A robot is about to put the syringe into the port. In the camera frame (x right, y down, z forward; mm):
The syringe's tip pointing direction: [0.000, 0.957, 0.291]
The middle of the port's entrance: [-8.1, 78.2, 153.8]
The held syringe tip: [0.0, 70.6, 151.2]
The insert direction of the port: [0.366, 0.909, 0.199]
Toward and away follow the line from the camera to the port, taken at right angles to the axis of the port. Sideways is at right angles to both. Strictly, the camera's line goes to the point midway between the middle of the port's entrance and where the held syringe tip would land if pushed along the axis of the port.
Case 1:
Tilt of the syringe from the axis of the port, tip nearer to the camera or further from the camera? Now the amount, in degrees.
further, 11.4 degrees

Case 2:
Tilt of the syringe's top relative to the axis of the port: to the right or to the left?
right

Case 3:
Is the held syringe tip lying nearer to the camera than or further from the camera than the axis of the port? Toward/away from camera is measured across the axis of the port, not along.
nearer

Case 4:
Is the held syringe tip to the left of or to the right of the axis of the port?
right
